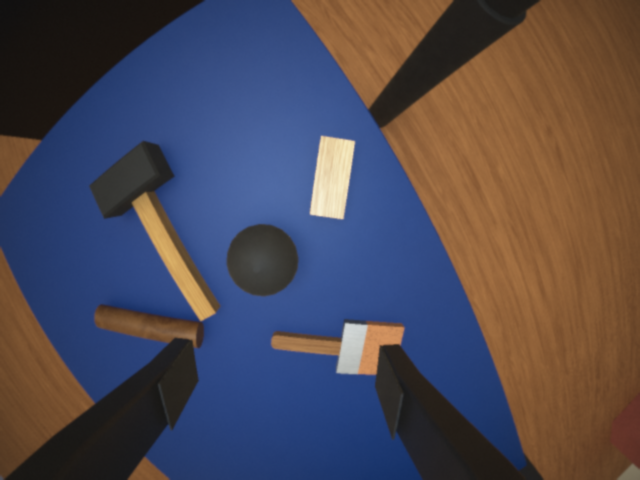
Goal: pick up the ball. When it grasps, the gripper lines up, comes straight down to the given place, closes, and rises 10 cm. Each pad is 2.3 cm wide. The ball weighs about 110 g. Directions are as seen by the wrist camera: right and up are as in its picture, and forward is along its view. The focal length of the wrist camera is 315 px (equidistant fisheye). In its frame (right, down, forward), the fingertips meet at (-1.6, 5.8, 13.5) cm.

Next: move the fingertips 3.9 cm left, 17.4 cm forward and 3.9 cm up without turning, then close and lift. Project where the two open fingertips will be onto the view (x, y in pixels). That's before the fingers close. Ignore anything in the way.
(222, 258) and (306, 260)

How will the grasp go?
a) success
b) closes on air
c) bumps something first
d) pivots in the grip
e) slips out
a

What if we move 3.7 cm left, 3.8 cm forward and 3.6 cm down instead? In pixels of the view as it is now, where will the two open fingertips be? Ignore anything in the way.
(170, 385) and (301, 396)

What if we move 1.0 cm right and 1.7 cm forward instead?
(225, 350) and (390, 352)

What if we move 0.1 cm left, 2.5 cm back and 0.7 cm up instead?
(168, 365) and (385, 374)

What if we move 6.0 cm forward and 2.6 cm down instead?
(231, 364) and (359, 367)

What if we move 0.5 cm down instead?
(196, 371) and (376, 376)

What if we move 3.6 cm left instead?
(133, 352) and (299, 367)

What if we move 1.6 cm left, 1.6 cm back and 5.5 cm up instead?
(140, 245) and (346, 250)

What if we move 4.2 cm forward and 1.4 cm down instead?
(222, 357) and (364, 361)
